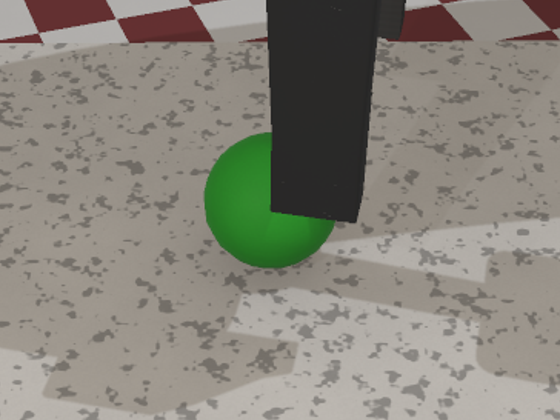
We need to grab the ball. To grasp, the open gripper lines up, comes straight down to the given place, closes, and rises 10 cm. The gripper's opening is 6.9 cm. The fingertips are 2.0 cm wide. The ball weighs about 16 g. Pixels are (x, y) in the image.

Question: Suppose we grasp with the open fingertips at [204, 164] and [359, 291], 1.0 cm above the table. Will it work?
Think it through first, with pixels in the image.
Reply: Way in: clear.
The fingers overlap it by 2.7 cm from their tips.
Width at the pads: 3.6 cm
Once gripped, the pads press on it head-on.
Weight: about 16 g
Center of mass: [271, 200], 0.1 cm horizontally from the middle of where it's gripped
The pads can hold that.
Answer: Yes
